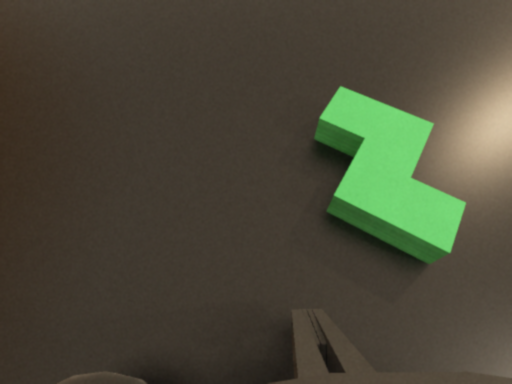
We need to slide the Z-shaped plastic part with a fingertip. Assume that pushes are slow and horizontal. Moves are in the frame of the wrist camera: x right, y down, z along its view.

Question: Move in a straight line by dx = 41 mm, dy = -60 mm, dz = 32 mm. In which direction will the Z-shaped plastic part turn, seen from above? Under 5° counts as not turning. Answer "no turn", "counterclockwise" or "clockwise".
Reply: no turn

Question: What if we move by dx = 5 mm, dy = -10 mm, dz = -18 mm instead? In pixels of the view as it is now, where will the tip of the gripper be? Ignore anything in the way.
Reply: (327, 315)

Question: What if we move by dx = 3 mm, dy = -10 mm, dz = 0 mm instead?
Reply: (313, 298)

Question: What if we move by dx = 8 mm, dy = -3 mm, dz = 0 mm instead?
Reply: (324, 313)
